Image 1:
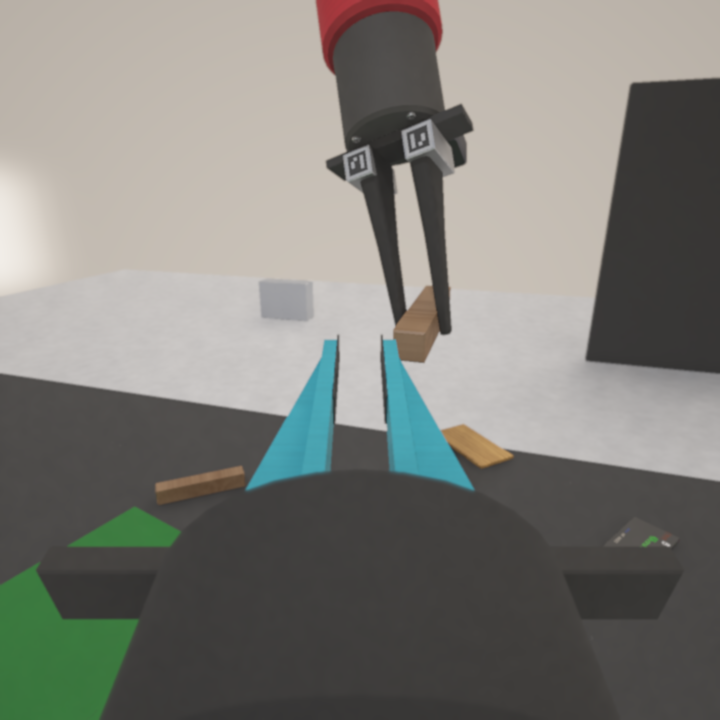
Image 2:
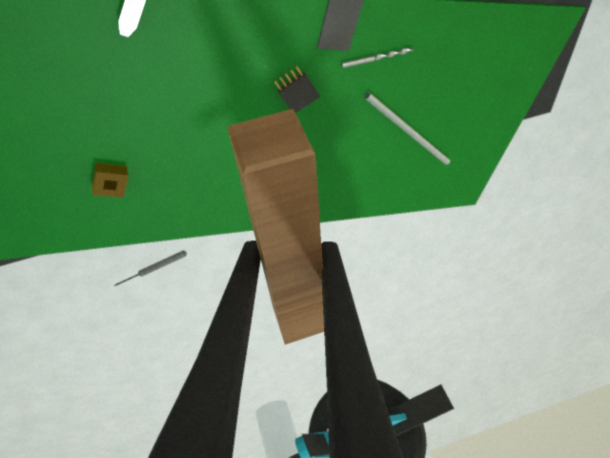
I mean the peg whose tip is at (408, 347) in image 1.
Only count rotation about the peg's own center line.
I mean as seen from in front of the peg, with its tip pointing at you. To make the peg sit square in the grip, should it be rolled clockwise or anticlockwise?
Anticlockwise

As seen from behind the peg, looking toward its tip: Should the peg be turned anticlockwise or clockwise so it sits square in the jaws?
Clockwise

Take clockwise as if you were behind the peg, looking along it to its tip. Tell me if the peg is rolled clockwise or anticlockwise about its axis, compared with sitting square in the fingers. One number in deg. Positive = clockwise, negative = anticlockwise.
-18

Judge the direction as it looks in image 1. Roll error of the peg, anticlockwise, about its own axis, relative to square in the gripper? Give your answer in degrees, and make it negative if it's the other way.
-18
